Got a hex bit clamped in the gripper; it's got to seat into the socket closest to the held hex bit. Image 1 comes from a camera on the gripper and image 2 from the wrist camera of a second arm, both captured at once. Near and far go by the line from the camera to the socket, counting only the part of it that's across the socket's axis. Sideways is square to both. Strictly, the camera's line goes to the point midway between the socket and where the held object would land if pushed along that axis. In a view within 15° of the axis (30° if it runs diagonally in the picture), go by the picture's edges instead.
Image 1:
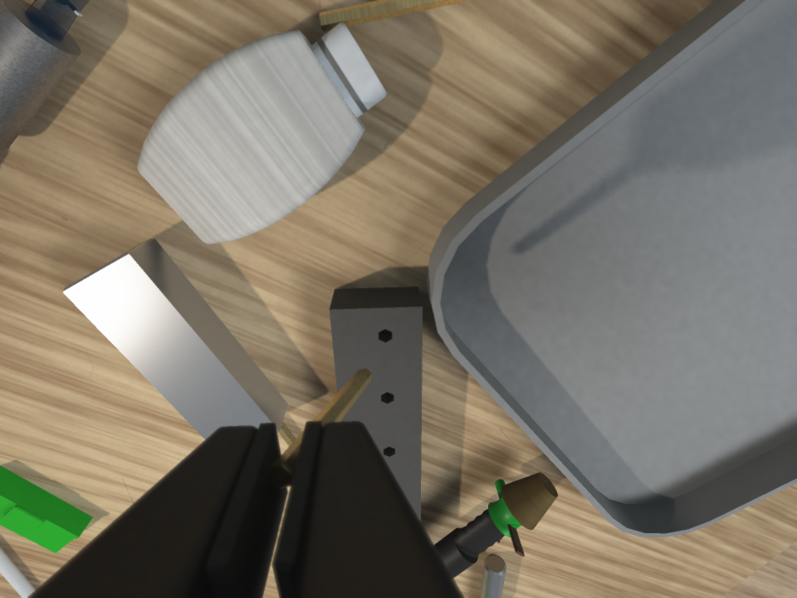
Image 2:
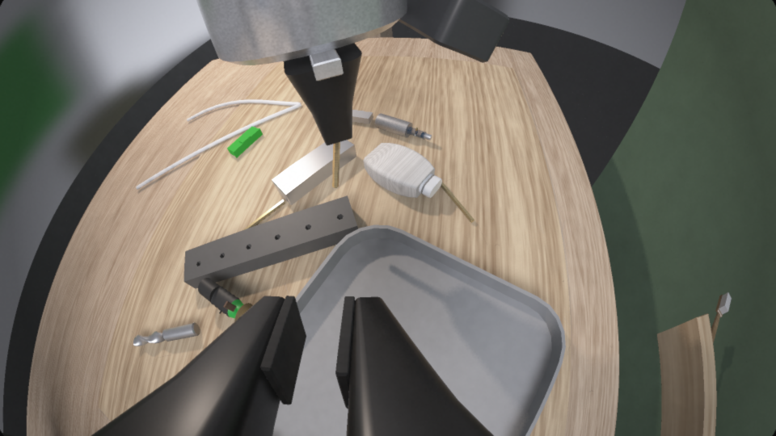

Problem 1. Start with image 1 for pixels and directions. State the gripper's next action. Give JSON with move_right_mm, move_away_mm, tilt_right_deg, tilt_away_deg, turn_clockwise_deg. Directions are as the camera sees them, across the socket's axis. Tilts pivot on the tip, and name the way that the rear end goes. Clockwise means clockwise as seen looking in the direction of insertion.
{"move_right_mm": 5.4, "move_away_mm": 3.3, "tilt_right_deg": 14, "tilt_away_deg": 15, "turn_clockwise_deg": -9}
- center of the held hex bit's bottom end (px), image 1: [364, 375]
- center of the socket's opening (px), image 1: [385, 335]
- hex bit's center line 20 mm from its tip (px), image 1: [337, 408]
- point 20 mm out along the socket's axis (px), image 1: [386, 374]
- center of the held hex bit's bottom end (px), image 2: [335, 186]
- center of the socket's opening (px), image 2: [340, 216]
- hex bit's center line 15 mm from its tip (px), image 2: [336, 165]
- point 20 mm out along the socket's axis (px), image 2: [333, 199]
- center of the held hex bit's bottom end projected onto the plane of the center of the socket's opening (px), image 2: [343, 209]
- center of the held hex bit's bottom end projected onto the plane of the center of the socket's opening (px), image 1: [367, 326]
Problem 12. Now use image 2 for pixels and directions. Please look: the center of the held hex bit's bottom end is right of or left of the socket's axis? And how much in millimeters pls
3.8 mm right
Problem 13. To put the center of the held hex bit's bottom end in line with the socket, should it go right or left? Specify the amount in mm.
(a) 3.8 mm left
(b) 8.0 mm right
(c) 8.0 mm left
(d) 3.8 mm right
a
